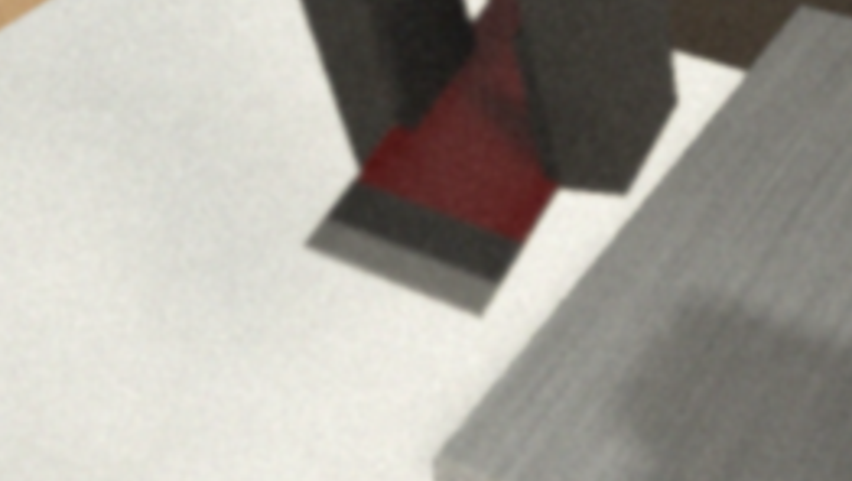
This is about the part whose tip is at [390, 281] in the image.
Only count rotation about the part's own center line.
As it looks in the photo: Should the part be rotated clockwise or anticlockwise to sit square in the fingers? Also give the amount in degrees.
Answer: Anticlockwise, 18°
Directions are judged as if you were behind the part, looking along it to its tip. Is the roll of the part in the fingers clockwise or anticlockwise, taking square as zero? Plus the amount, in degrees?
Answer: Anticlockwise, 18°
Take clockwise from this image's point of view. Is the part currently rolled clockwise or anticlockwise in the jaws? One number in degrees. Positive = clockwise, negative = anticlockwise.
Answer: 18
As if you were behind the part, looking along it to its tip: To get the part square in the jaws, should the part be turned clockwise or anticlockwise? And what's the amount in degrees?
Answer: Clockwise, 18°
